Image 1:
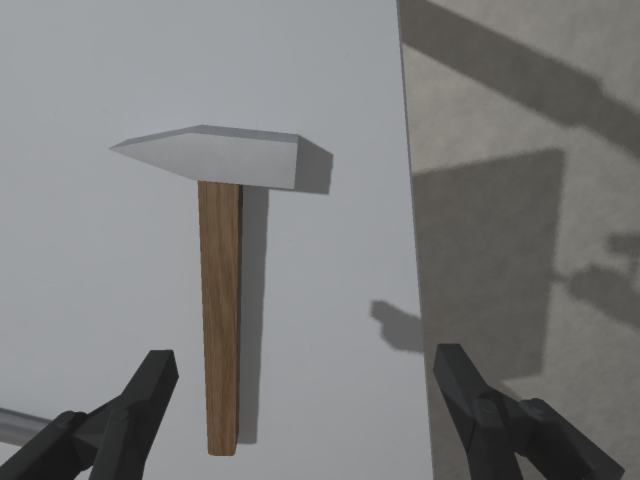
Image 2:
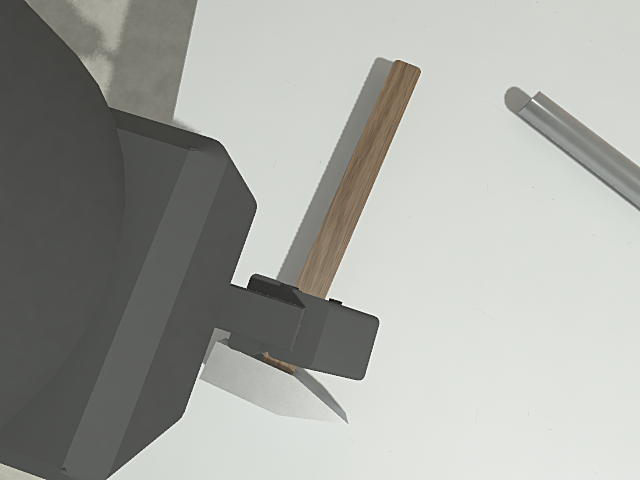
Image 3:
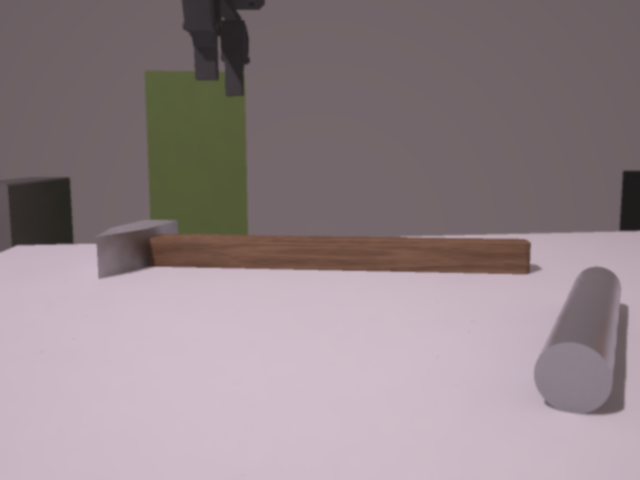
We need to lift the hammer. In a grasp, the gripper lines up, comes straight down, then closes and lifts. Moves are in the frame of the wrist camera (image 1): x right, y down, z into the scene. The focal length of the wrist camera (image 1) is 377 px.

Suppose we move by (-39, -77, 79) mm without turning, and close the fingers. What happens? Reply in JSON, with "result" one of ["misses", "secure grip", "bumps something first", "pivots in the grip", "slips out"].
{"result": "secure grip"}
